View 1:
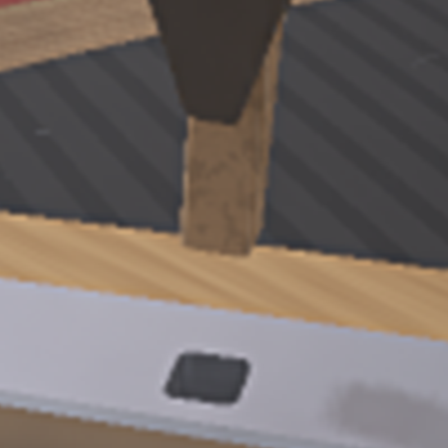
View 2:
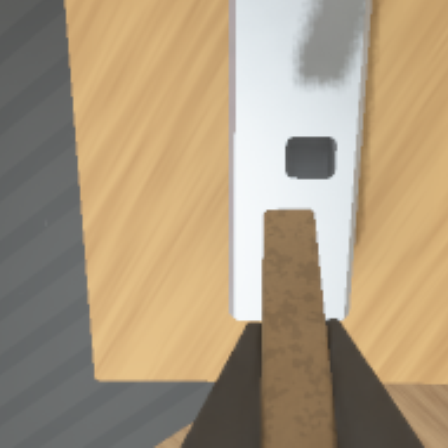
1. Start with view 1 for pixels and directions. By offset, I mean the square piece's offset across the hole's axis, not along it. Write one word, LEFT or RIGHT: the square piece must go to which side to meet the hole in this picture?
LEFT
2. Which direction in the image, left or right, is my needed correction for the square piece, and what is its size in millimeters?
Left, 2.3 mm
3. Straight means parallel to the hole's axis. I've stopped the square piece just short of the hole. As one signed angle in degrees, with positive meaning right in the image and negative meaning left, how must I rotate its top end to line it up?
-5°
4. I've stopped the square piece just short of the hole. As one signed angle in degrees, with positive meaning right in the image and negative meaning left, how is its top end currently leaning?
5°
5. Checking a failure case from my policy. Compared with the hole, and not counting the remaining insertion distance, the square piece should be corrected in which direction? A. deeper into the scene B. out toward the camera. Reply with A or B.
B
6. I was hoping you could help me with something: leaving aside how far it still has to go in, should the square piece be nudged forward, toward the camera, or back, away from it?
forward
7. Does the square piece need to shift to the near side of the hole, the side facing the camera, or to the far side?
near
